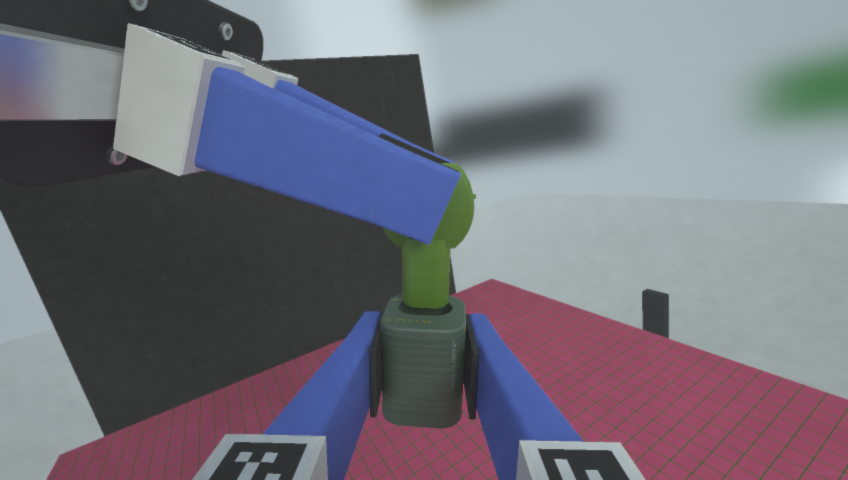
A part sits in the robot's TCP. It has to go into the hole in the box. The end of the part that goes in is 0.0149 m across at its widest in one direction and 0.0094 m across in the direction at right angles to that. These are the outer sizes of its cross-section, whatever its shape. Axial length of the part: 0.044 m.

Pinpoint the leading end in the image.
(425, 301)
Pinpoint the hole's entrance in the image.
(425, 306)
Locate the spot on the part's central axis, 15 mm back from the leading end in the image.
(426, 257)
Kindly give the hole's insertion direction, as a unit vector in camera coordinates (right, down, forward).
[-0.01, 0.97, 0.26]
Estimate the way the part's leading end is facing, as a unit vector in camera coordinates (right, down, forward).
[-0.01, 0.95, 0.32]
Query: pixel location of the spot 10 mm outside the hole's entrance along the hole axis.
(425, 276)
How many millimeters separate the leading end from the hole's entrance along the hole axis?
0 mm
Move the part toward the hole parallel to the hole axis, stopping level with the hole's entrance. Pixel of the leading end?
(425, 302)
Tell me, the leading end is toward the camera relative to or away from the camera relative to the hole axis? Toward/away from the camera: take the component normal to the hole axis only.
away
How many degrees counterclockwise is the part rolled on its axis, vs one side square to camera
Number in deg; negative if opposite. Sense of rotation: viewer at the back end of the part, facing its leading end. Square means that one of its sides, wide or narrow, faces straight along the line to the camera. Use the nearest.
-4
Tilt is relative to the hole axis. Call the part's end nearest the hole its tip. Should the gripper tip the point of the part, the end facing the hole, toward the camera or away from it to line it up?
Toward the camera
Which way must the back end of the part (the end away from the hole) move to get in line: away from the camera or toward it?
Away from the camera
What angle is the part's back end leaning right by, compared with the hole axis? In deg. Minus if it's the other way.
0
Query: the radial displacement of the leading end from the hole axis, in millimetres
3 mm
